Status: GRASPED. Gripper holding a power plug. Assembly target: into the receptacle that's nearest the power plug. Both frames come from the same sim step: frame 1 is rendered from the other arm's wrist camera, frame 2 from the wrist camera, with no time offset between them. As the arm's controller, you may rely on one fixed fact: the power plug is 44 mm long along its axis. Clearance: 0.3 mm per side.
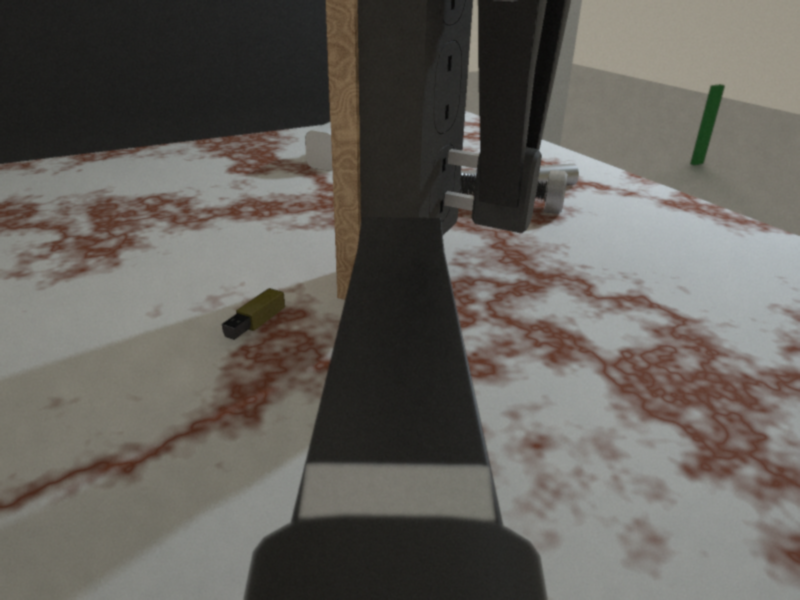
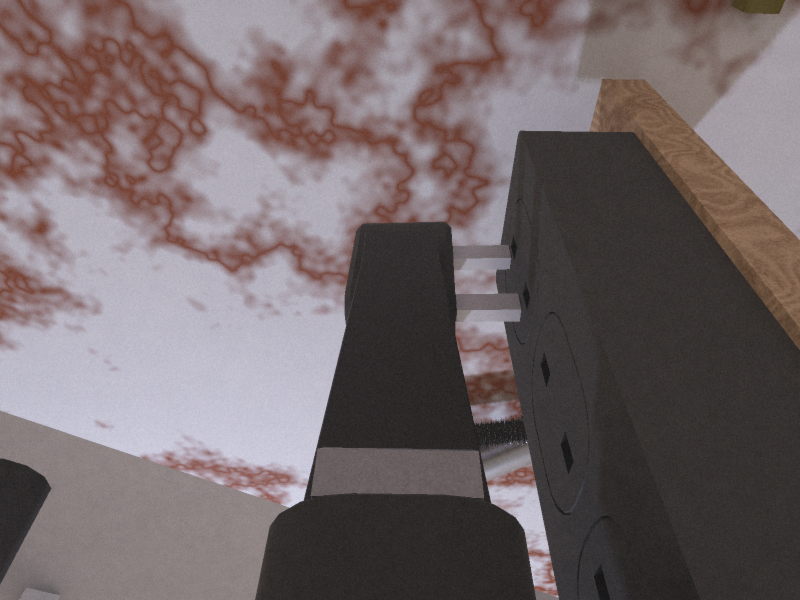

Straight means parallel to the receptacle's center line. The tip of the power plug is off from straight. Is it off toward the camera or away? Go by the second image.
toward

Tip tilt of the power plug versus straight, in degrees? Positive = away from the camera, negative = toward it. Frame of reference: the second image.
-3°

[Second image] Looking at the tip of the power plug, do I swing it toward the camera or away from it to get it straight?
Away

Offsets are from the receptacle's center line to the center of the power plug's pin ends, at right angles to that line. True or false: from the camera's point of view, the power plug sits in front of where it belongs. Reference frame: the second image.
True

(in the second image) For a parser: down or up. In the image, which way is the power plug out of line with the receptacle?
down

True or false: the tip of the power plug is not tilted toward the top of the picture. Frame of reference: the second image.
False
